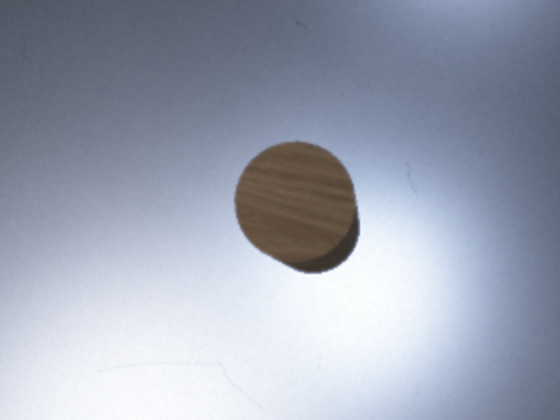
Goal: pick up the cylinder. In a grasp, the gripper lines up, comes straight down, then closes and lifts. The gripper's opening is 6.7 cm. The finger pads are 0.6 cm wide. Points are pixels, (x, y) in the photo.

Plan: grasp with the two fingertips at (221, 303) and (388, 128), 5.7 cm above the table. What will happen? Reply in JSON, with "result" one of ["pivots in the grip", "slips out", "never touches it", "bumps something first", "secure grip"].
{"result": "secure grip"}
